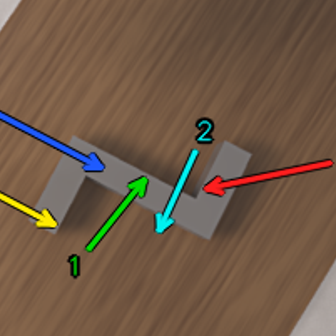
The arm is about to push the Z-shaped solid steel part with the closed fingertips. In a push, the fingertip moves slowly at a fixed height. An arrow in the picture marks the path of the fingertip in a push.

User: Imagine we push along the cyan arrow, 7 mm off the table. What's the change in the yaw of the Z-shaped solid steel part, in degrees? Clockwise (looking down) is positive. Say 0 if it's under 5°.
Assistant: 28

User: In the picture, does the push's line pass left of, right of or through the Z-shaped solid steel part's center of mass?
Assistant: Right of it

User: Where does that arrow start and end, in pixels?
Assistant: From (195, 151) to (159, 230)
